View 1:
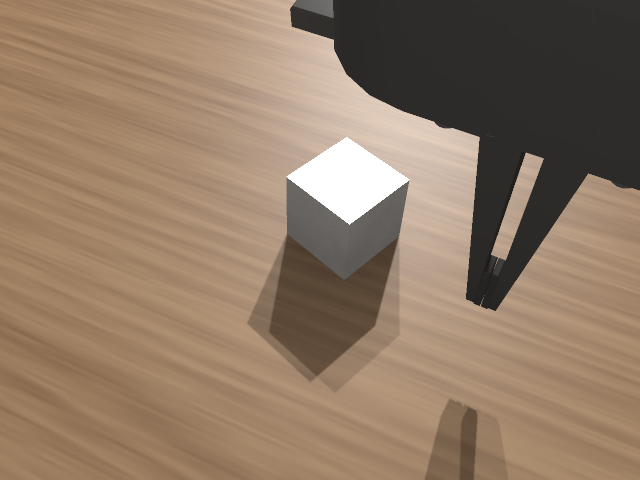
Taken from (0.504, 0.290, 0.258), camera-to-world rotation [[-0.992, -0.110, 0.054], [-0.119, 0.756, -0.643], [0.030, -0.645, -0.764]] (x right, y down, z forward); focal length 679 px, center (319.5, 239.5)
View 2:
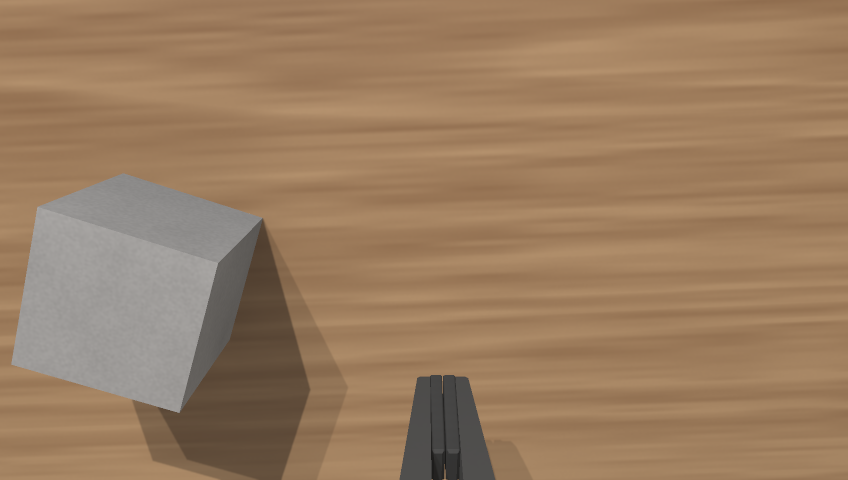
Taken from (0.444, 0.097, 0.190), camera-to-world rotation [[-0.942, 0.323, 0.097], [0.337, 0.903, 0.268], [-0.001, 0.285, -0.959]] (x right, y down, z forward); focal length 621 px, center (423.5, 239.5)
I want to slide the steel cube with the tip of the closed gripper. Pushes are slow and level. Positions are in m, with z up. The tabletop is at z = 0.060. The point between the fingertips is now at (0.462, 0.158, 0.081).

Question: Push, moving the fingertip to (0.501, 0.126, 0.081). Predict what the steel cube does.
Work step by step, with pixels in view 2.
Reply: The push goes from (442, 387) to (191, 312).
In view 2, it goes mostly left.
The center of mass is at (149, 284). Projected to the push's height, it's at (136, 294).
The push's line passes through the center of mass.
Pushing left, through the center of mass, slides it with almost no turn.
Answer: It slides along with almost no turn.

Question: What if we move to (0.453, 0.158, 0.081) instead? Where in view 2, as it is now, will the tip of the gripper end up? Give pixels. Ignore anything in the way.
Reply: (487, 377)
